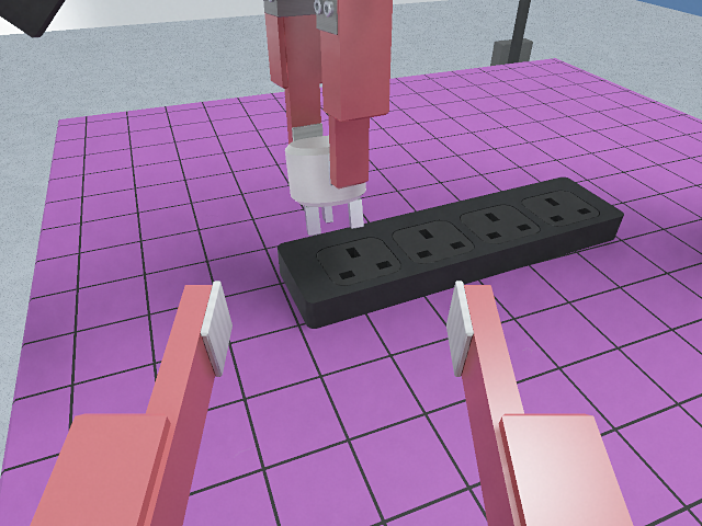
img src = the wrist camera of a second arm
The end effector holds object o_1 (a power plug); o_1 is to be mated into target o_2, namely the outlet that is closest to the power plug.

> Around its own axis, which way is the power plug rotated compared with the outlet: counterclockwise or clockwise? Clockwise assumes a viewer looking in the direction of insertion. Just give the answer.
clockwise

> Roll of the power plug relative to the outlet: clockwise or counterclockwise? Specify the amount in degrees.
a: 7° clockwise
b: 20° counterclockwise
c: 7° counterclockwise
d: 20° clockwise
a
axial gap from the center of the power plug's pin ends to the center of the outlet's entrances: 26 mm

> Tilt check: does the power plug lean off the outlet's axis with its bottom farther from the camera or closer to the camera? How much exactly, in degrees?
closer, 15°

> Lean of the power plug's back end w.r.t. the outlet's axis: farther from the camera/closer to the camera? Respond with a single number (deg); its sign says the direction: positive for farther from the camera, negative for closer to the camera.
15
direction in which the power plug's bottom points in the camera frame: [0.08, 0.92, 0.39]
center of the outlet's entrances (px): (358, 260)
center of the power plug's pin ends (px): (331, 225)
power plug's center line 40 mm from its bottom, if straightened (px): (329, 153)

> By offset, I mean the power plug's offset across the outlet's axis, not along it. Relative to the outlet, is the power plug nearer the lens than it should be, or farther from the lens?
Nearer

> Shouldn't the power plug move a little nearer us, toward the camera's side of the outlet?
No
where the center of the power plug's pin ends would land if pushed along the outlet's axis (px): (332, 264)
